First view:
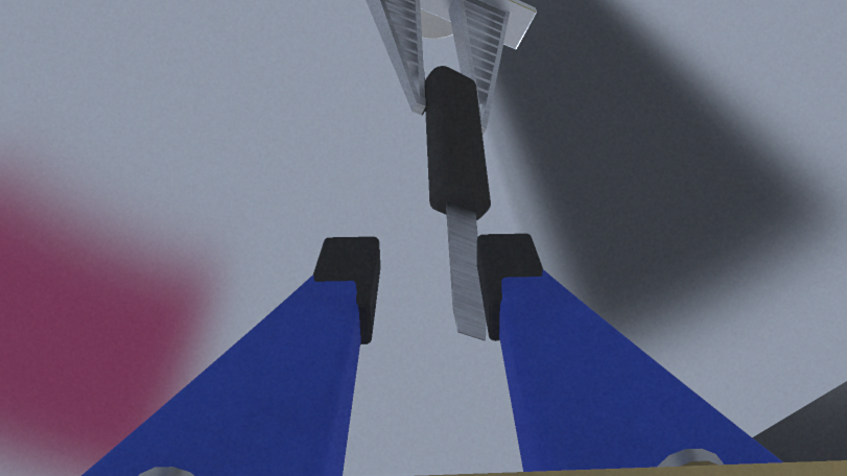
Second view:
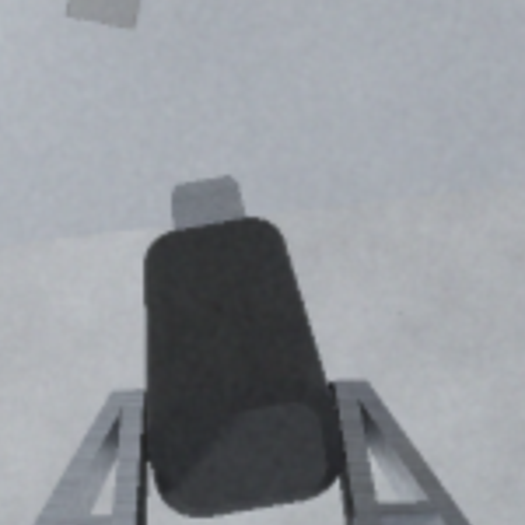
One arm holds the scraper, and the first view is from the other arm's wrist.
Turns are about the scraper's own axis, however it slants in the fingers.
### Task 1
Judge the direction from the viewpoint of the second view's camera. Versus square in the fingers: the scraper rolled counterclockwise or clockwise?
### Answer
Counterclockwise
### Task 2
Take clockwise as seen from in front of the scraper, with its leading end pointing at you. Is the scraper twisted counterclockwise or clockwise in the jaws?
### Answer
Clockwise
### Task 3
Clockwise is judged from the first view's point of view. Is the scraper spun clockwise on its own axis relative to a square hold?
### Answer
Yes
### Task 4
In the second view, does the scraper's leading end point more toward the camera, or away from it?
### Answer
Away
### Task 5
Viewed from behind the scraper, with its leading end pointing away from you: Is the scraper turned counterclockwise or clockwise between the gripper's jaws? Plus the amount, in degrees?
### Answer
7° counterclockwise
